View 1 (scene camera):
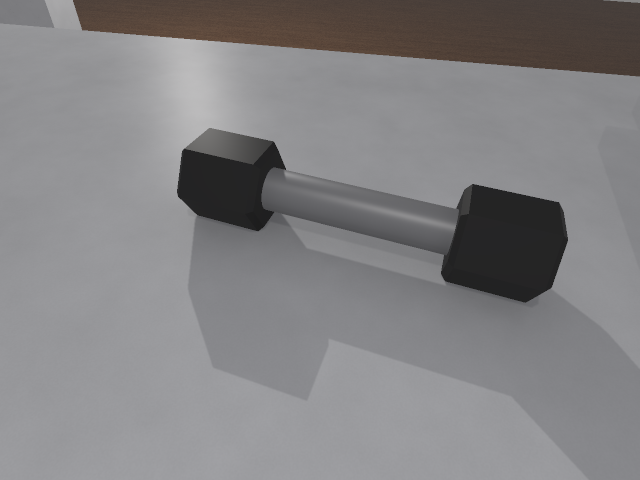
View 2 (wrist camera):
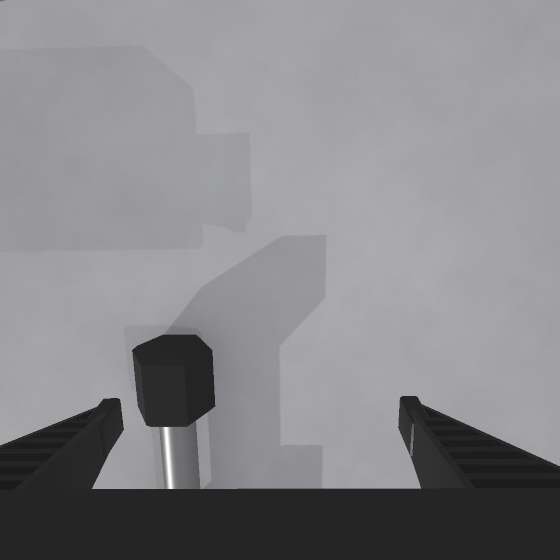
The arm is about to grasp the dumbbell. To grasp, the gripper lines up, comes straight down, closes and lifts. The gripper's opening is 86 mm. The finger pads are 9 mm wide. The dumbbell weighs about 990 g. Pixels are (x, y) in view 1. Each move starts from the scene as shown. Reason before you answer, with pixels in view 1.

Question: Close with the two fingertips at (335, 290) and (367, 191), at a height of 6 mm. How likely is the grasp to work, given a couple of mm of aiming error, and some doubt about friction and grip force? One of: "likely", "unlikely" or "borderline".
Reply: Way in: clear.
The fingers overlap it by 28 mm from their tips.
Width at the pads: 24 mm
Once gripped, the pads press on it about 15° from head-on.
Weight: about 990 g
Center of mass: (357, 209), 0 mm horizontally from the middle of where it's gripped
The pads can hold that.
Answer: likely

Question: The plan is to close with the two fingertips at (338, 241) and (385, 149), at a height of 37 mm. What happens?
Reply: Way in: clear.
Between the pads: nothing. They close 3 mm short of it.
Answer: The fingers miss it, and close on air.

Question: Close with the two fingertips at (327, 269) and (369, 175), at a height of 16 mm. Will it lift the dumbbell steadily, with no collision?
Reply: Way in: clear.
The fingers overlap it by 18 mm from their tips.
Width at the pads: 23 mm
Once gripped, the pads press on it head-on.
Weight: about 990 g
Center of mass: (357, 209), 3 mm horizontally from the middle of where it's gripped
The pads can hold that.
Answer: Yes.

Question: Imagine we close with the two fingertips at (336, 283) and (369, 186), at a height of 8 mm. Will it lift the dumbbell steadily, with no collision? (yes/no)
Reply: Way in: clear.
The fingers overlap it by 26 mm from their tips.
Width at the pads: 24 mm
Once gripped, the pads press on it head-on.
Weight: about 990 g
Center of mass: (357, 209), 0 mm horizontally from the middle of where it's gripped
The pads can hold that.
Answer: yes

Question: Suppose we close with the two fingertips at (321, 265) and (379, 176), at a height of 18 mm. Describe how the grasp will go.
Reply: Way in: clear.
The fingers overlap it by 16 mm from their tips.
Width at the pads: 24 mm
Once gripped, the pads press on it about 5° from head-on.
Weight: about 990 g
Center of mass: (357, 209), 1 mm horizontally from the middle of where it's gripped
The pads can hold that.
Answer: It's held firmly, and lifts cleanly.
